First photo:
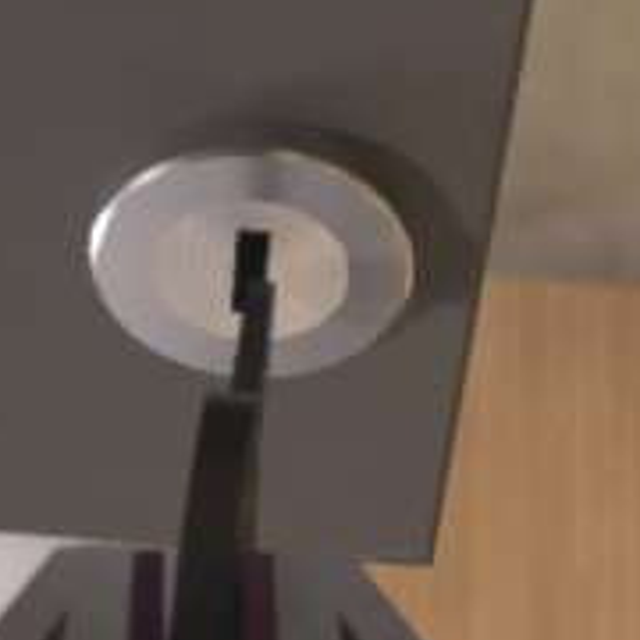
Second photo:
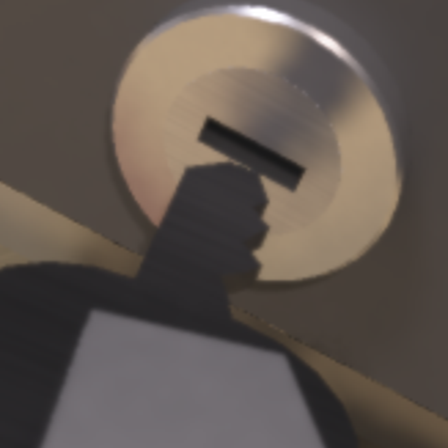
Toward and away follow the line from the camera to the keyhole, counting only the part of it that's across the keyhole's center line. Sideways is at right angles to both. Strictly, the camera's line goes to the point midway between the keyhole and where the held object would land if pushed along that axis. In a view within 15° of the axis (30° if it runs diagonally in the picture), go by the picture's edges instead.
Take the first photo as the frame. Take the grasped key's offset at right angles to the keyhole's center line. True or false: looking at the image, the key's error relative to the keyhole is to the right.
True
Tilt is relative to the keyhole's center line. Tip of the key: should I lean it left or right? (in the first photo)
Left.
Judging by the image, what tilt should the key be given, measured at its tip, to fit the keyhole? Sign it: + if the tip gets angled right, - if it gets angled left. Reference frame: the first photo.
-3.3°
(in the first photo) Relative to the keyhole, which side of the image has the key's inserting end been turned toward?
Right
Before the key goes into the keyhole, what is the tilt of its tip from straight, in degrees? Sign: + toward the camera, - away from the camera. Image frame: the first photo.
-6.5°
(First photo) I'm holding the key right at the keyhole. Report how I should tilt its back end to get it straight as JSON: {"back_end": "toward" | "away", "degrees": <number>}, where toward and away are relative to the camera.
{"back_end": "away", "degrees": 6.5}
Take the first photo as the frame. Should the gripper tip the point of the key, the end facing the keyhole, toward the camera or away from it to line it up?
Toward the camera
